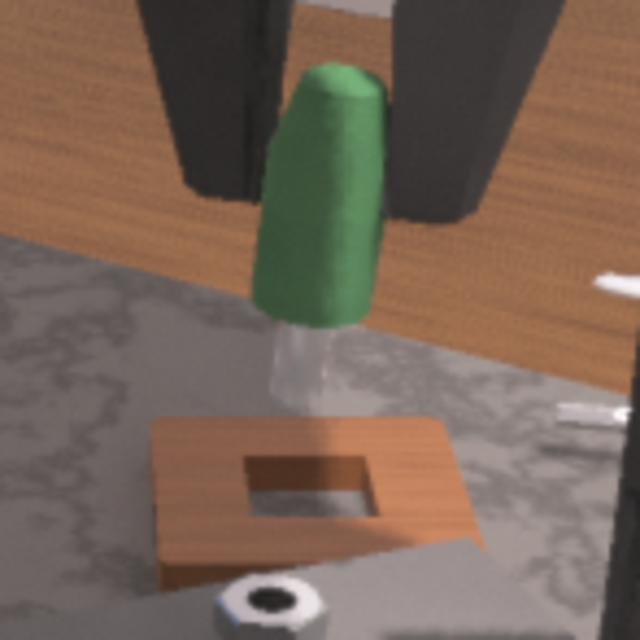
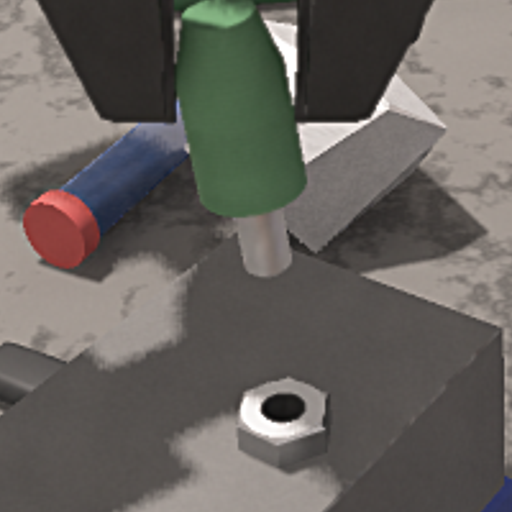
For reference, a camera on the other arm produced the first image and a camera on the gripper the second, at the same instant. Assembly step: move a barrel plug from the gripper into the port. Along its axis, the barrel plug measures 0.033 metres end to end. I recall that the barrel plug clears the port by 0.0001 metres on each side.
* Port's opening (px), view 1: (272, 600)
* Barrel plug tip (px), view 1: (294, 400)
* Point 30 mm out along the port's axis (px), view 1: (289, 338)
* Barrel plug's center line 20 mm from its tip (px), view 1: (323, 212)
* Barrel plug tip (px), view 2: (269, 267)
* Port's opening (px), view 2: (283, 408)
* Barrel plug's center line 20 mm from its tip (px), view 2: (239, 116)
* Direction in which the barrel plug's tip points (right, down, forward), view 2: [0.18, 0.87, 0.46]
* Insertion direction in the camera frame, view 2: [0.09, 0.87, 0.48]
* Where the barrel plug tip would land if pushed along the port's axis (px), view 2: (283, 419)
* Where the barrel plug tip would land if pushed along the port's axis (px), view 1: (281, 591)
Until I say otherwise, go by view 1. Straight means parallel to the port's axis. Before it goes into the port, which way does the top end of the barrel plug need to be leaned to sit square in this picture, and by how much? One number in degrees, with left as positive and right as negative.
4°
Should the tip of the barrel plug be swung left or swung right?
It should be swung right.
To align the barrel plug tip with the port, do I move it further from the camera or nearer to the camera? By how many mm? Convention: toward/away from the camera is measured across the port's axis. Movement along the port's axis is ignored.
1.9 mm nearer
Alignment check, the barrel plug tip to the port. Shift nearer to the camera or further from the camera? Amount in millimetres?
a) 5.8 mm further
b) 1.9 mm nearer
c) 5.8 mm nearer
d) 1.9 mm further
b
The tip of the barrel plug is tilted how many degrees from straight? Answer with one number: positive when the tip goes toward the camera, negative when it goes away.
-3°
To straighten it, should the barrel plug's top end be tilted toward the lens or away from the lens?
Away from the lens, 3 degrees.
